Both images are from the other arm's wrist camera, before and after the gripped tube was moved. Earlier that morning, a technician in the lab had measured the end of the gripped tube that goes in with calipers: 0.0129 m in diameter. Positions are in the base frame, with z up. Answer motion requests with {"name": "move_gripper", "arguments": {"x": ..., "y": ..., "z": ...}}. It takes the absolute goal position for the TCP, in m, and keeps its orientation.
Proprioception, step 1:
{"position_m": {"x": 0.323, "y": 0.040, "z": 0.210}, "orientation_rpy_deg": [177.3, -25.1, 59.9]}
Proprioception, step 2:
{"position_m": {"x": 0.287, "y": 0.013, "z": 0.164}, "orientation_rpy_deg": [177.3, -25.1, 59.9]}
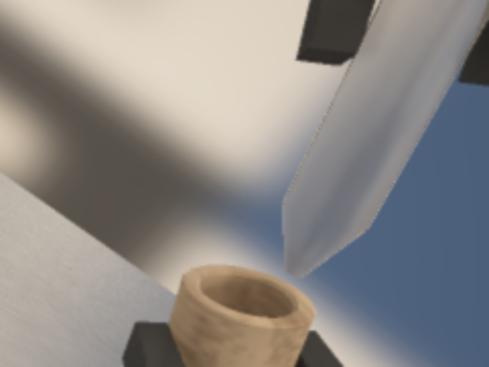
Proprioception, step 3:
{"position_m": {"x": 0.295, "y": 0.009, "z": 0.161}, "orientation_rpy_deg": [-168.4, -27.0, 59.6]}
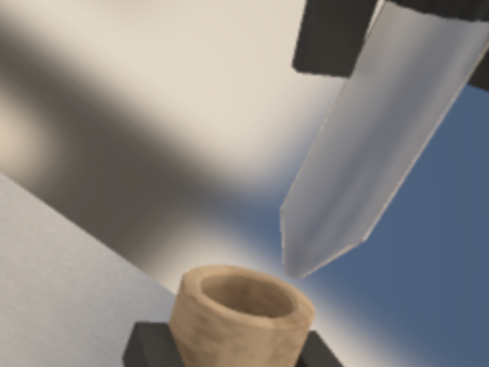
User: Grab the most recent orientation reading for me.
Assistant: [-168.4, -27.0, 59.6]

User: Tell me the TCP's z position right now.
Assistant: 0.161
